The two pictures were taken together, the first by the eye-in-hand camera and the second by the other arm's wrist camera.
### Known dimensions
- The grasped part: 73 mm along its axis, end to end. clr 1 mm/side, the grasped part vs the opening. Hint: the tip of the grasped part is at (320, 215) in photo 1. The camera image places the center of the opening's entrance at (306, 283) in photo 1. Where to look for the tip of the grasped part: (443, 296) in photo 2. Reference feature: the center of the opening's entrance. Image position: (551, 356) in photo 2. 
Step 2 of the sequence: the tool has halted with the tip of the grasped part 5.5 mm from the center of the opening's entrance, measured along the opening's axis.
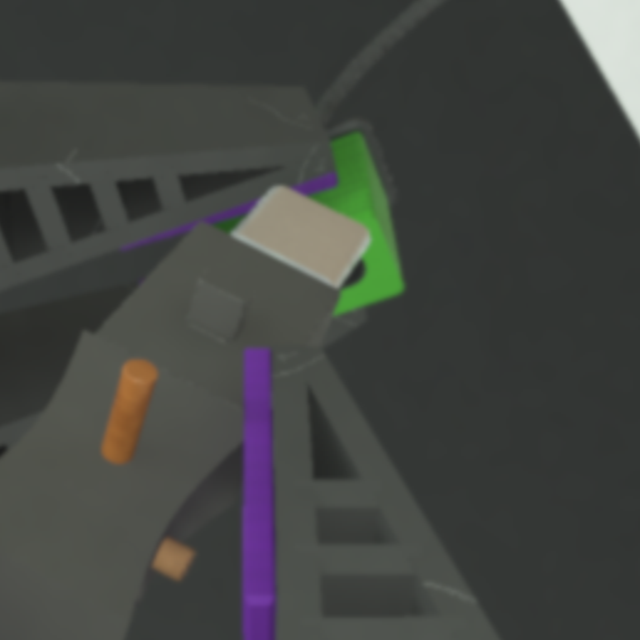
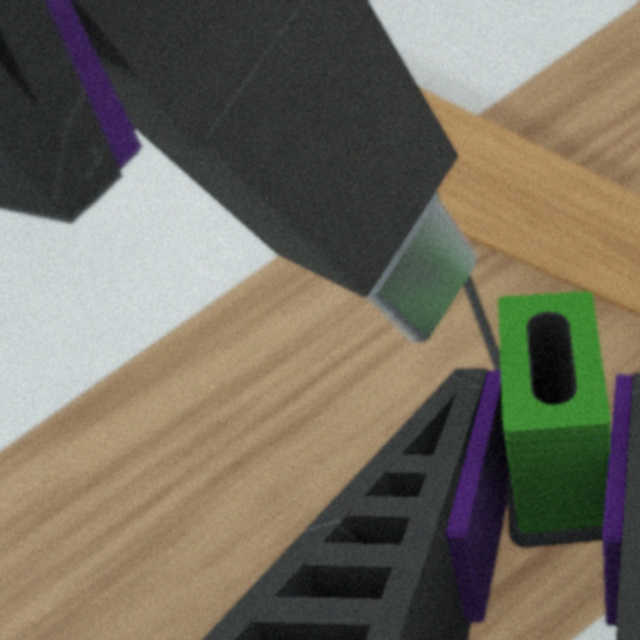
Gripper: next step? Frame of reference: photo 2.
Swing the grasped part's rear end 14.2° to the right and 20.2° away from the viewer, pivoting on its tip. Roll it 38.3° anticlockwise, as seen from its rear end. Move the grasped part 12 mm to the right and 7 mm toward the viewer. Then slide it straight in.
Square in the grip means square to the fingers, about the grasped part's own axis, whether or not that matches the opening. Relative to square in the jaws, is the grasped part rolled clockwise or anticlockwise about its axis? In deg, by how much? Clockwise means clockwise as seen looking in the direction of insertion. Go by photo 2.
16.9° clockwise
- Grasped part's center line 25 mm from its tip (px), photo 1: (241, 316)
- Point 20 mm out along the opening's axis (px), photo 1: (316, 379)
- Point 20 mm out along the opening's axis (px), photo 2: (540, 223)
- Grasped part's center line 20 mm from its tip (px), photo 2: (369, 207)
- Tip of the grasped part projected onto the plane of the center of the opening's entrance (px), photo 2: (450, 328)
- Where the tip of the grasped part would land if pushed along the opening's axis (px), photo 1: (317, 192)
